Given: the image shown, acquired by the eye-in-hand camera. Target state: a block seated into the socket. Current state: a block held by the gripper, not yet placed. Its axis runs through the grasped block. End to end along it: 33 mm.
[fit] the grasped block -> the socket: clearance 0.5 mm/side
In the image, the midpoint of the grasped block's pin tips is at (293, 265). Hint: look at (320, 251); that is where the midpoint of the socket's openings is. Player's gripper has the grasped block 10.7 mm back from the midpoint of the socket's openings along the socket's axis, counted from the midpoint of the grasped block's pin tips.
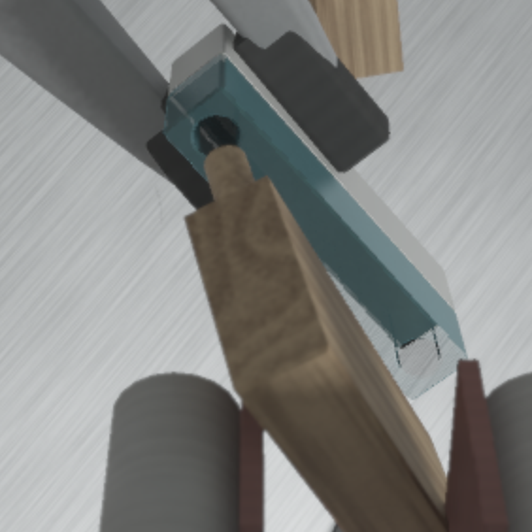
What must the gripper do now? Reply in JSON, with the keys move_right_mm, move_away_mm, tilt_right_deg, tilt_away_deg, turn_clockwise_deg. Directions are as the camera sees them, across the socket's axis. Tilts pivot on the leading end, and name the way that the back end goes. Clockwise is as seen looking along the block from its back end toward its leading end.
{"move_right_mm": 3.3, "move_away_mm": 4.2, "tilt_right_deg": -11, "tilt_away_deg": -19, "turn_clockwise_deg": -14}
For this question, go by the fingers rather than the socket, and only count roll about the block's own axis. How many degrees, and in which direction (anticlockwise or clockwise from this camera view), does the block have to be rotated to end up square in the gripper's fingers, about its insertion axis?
23°, clockwise
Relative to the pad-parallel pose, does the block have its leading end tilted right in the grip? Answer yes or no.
No
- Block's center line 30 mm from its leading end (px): (371, 482)
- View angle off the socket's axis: 28°
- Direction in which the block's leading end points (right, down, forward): [-0.23, -0.61, 0.76]
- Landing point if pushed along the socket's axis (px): (290, 222)
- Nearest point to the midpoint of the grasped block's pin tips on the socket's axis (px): (325, 295)
